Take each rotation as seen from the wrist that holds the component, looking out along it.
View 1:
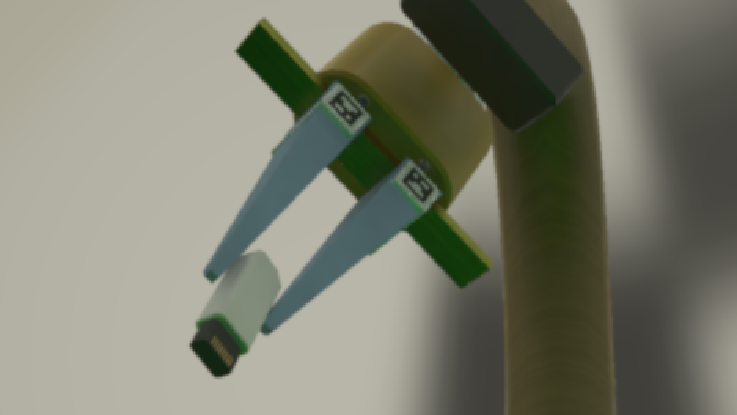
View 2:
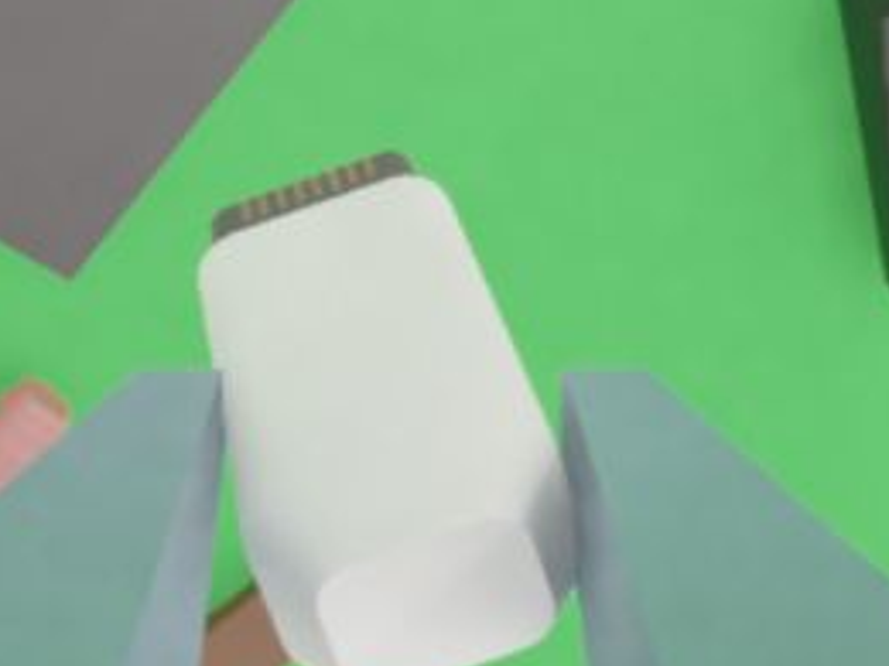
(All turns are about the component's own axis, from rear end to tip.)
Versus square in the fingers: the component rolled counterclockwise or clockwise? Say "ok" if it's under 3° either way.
counterclockwise
